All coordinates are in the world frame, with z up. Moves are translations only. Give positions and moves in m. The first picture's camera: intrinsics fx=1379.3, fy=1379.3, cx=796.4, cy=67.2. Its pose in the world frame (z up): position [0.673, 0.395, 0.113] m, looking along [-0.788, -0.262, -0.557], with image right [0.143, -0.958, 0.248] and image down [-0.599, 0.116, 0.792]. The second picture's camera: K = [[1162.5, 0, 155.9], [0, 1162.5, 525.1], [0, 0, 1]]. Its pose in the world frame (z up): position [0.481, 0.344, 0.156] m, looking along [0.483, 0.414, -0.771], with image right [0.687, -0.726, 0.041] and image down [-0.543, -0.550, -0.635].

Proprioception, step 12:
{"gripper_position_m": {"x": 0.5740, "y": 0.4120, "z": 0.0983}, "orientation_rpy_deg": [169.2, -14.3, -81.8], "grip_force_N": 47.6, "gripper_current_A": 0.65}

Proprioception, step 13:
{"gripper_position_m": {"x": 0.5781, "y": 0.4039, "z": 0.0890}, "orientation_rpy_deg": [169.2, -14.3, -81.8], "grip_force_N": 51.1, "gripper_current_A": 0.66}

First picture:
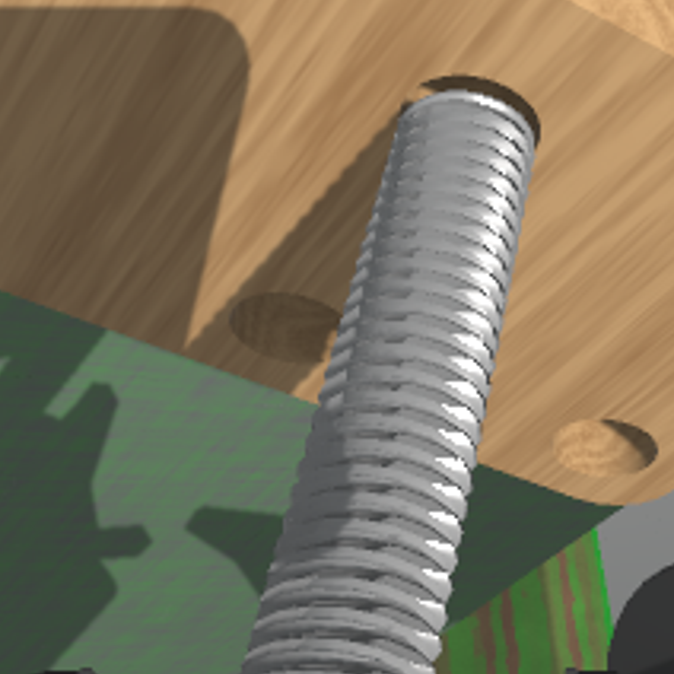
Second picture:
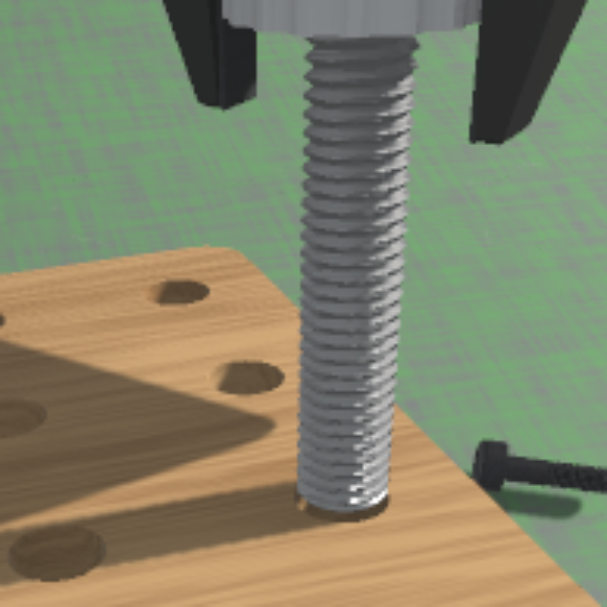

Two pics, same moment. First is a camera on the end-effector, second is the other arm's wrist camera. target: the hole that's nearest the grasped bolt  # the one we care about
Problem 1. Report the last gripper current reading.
0.66 A

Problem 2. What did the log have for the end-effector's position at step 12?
{"x": 0.5740, "y": 0.4120, "z": 0.0983}
